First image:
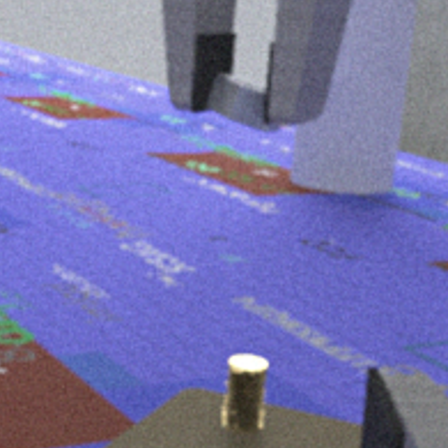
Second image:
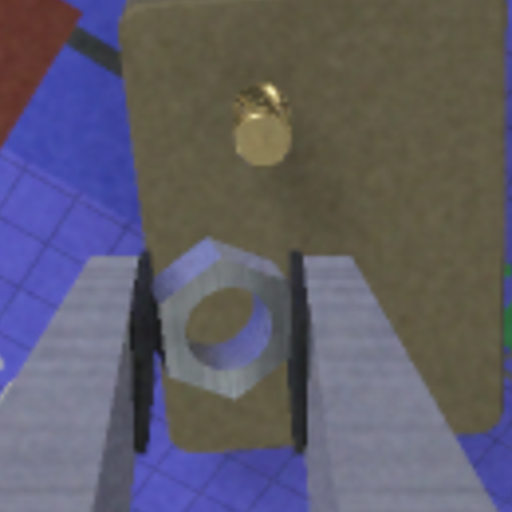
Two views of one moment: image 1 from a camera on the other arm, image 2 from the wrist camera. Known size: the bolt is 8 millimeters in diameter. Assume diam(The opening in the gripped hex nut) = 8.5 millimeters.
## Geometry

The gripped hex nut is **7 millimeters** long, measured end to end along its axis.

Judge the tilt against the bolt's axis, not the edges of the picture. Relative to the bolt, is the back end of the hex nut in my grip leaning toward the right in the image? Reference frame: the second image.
Yes

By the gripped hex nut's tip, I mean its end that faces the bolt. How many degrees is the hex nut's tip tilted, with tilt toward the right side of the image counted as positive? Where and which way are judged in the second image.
-13°

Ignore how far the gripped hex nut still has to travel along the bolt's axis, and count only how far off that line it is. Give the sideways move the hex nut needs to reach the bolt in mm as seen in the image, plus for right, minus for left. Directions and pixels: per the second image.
+6.0 mm

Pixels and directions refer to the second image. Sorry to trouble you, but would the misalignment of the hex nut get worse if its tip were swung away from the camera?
Yes
